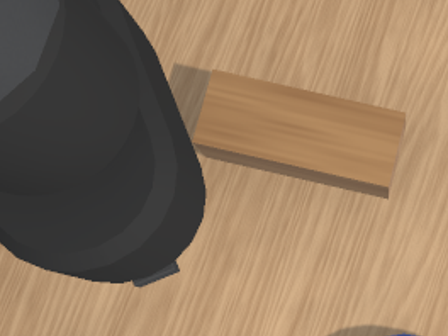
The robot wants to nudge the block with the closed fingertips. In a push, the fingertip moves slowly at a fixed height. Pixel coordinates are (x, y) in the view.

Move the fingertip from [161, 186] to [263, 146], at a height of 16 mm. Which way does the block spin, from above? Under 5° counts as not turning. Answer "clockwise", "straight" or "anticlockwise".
clockwise
